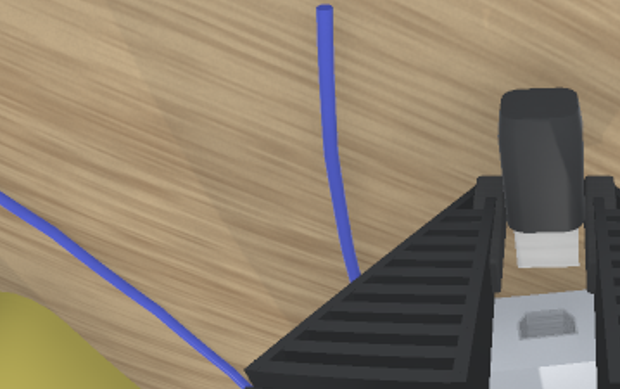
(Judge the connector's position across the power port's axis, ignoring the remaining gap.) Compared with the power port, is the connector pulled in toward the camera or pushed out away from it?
Pulled in
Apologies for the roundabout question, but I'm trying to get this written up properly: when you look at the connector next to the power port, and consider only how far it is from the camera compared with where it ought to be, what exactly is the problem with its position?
It's too close to the camera
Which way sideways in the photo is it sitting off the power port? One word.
right
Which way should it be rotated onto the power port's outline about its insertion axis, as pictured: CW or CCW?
CCW
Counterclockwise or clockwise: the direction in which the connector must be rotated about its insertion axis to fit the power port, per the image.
counterclockwise
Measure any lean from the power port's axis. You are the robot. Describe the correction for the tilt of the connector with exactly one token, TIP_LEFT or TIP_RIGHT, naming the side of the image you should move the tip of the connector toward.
TIP_LEFT
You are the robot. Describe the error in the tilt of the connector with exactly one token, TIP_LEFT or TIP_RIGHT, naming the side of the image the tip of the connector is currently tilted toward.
TIP_RIGHT
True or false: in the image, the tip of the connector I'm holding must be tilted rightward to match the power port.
False
